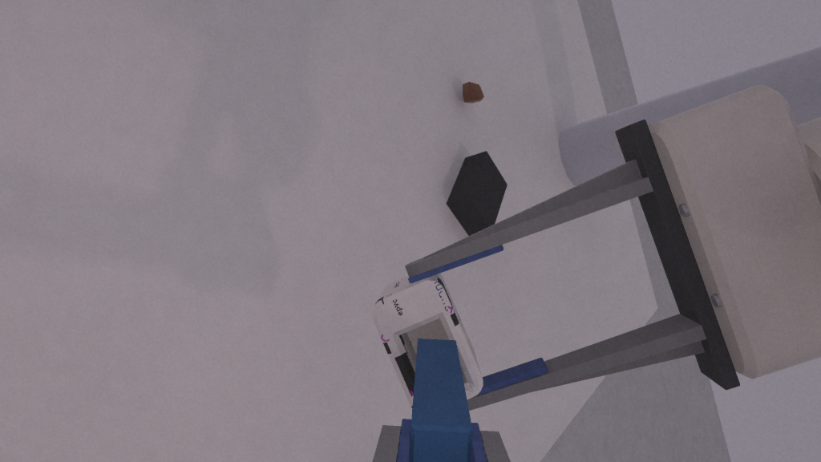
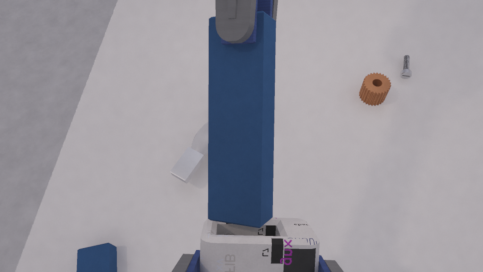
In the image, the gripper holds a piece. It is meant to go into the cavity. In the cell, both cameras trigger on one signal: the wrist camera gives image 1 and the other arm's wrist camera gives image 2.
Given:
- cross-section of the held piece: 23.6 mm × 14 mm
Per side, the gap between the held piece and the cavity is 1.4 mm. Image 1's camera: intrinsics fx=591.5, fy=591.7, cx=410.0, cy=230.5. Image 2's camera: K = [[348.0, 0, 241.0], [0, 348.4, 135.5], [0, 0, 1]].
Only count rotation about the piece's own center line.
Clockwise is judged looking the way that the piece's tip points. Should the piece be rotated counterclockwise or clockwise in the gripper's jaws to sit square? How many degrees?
0 degrees
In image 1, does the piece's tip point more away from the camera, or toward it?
Away
